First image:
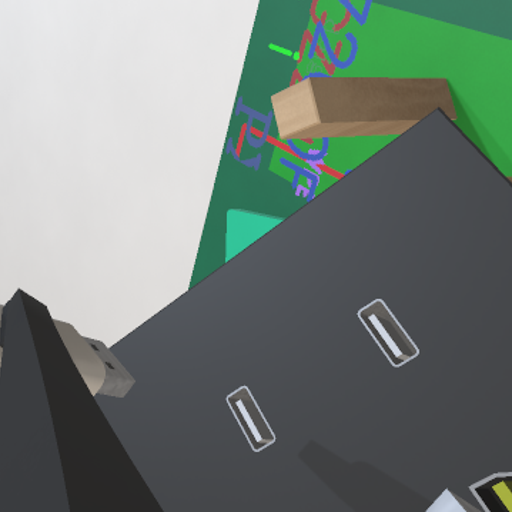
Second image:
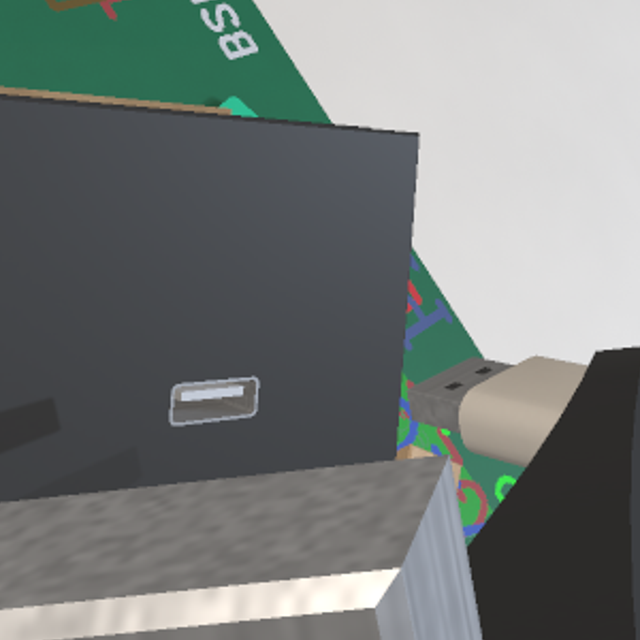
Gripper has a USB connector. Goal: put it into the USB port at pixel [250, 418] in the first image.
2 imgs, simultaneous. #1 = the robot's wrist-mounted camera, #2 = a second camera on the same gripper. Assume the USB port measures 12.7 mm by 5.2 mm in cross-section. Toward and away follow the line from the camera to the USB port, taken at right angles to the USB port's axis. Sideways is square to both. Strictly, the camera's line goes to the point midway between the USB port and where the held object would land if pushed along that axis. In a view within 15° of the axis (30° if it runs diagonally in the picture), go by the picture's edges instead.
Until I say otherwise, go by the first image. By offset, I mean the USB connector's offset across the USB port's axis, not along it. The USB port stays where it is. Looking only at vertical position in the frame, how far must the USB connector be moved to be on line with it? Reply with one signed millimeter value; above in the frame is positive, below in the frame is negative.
-5 mm
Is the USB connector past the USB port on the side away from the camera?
Yes
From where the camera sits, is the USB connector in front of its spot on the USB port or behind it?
behind
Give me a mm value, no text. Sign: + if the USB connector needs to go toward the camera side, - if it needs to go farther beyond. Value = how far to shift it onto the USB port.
13
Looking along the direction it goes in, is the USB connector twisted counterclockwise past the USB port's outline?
Yes.
